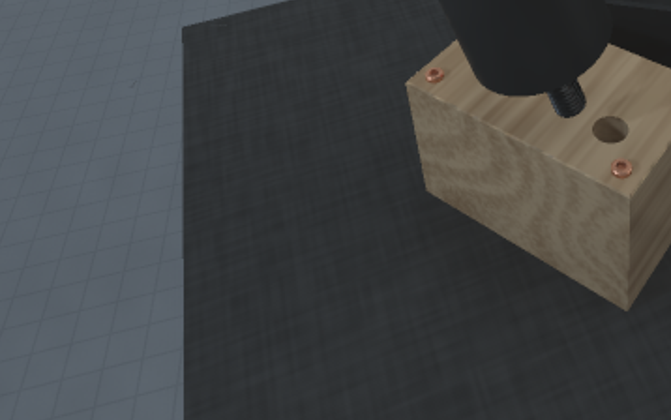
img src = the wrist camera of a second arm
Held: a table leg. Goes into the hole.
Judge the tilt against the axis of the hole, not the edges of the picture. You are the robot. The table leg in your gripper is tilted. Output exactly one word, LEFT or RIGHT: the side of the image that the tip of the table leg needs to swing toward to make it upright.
LEFT
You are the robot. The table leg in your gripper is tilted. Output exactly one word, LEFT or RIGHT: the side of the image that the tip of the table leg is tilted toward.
RIGHT
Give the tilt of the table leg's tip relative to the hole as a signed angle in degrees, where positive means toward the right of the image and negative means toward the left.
+16.0°
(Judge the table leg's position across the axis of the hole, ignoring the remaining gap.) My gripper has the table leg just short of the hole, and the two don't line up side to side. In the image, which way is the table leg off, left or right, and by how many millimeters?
Left, 9.3 mm
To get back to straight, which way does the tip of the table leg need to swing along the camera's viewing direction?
Toward the camera
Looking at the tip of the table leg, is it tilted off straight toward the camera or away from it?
Away
